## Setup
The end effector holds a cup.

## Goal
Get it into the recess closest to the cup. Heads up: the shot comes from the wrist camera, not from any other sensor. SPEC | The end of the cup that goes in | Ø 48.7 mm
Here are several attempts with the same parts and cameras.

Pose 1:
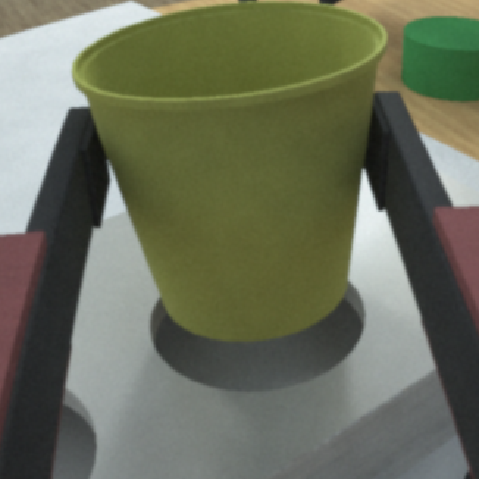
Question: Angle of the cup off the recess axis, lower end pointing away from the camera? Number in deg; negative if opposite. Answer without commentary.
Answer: -2
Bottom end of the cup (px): (254, 282)
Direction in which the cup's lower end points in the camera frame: [0.02, 0.82, 0.57]
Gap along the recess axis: 8.8 mm

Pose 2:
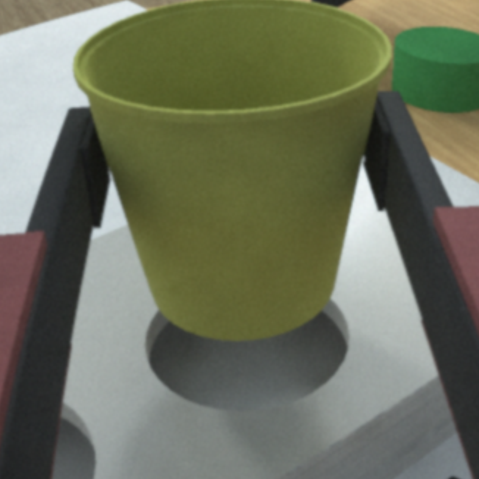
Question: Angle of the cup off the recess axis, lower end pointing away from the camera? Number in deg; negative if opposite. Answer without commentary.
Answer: 0
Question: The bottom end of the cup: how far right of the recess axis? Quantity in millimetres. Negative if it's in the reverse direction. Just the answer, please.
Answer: 0.0
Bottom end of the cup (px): (242, 277)
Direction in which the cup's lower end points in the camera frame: [-0.05, 0.79, 0.61]
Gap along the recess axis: 20.2 mm

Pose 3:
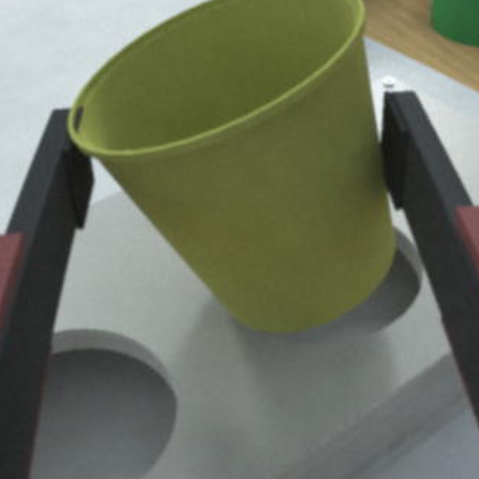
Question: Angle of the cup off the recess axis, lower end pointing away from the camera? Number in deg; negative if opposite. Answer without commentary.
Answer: 1
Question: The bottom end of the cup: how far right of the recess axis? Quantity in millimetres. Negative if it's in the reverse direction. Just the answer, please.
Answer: -3.5
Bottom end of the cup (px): (306, 261)
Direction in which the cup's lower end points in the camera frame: [0.28, 0.69, 0.67]
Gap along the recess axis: 7.5 mm

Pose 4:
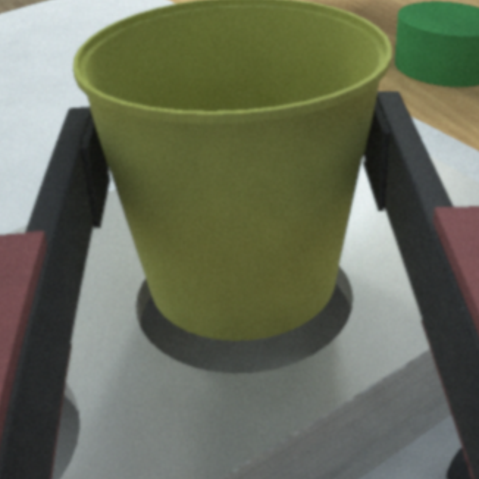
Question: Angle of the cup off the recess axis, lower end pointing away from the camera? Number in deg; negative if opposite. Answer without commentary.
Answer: 0
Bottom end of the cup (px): (242, 277)
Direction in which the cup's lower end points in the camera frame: [-0.05, 0.79, 0.61]
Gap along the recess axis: 3.5 mm

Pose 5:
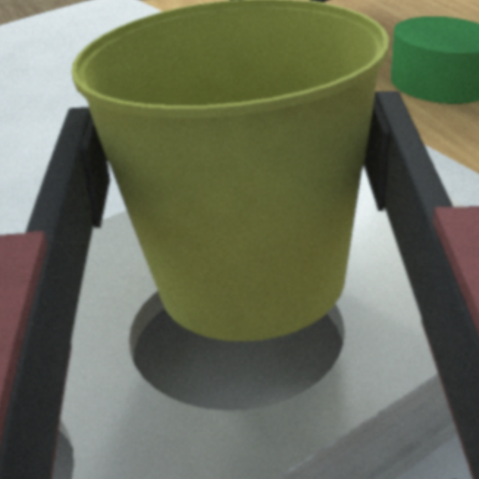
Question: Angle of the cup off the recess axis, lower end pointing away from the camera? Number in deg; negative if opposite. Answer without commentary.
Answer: -2
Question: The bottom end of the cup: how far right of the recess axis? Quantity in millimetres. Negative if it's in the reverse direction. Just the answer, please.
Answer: 5.2
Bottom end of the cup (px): (252, 279)
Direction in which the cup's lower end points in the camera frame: [0.00, 0.80, 0.60]
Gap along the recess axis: 11.3 mm

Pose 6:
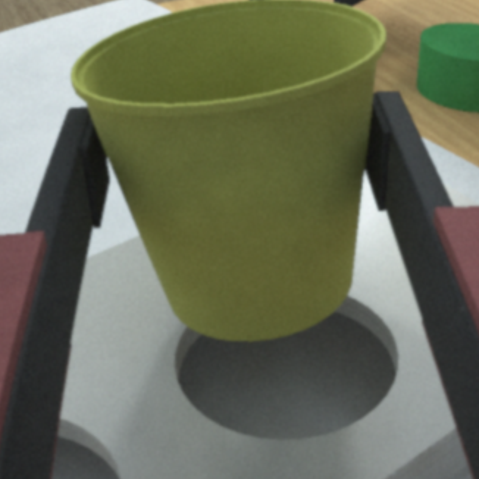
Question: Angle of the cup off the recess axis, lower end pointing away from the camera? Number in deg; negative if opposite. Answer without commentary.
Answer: -3
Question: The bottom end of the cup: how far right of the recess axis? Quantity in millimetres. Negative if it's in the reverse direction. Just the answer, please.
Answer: -6.1
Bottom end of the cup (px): (259, 280)
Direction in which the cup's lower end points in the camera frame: [0.04, 0.81, 0.59]
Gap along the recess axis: 11.7 mm

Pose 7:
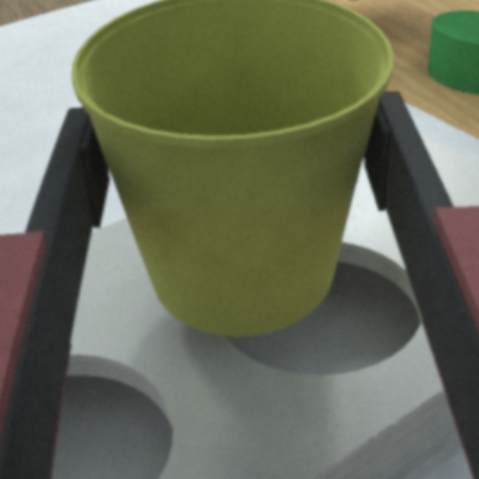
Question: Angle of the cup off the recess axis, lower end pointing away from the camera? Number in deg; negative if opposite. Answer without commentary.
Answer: 6
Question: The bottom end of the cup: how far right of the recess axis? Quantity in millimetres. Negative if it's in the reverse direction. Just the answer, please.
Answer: -20.5
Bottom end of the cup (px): (242, 268)
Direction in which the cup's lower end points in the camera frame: [-0.07, 0.72, 0.69]
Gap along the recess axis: 10.2 mm

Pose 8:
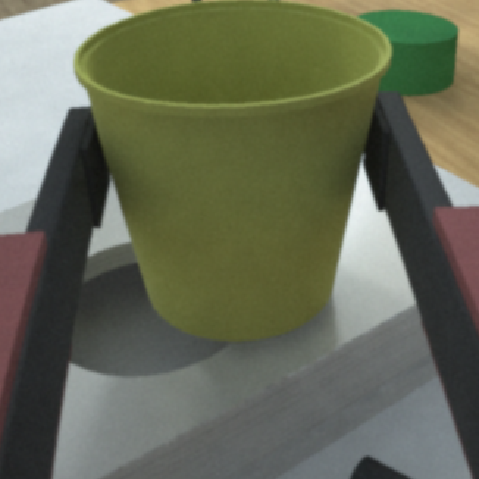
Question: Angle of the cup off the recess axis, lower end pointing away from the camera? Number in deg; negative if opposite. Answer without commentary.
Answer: 0
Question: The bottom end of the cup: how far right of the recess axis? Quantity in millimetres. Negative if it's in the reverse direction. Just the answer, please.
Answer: 25.1
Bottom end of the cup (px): (240, 280)
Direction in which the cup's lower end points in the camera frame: [-0.06, 0.81, 0.59]
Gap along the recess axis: 2.5 mm
